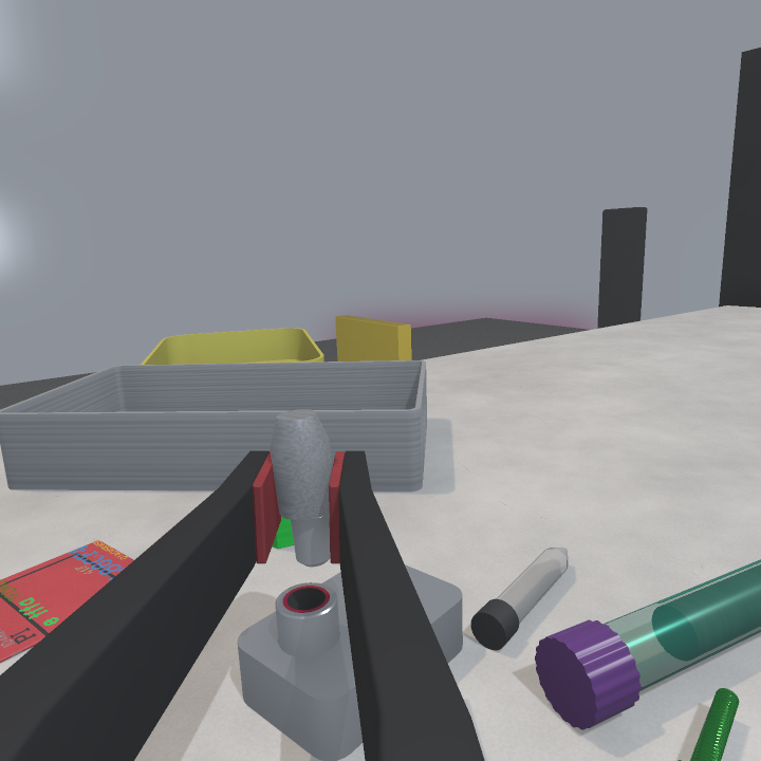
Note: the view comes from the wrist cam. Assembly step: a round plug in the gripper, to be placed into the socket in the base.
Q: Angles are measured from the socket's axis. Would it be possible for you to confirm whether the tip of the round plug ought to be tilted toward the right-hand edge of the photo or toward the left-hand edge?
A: It ought to be tilted toward the left-hand edge.
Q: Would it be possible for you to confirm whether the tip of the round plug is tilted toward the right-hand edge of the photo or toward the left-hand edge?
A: It is tilted toward the right-hand edge.
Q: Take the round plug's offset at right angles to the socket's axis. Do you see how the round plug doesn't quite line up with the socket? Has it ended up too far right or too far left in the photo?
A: It's ended up too far right.
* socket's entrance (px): [306, 598]
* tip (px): [315, 560]
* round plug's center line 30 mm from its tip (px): [299, 443]
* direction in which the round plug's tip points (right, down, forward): [0.10, 0.97, 0.22]
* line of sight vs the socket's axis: 58 deg
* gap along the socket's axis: 1.06 cm
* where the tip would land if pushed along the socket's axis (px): [317, 598]
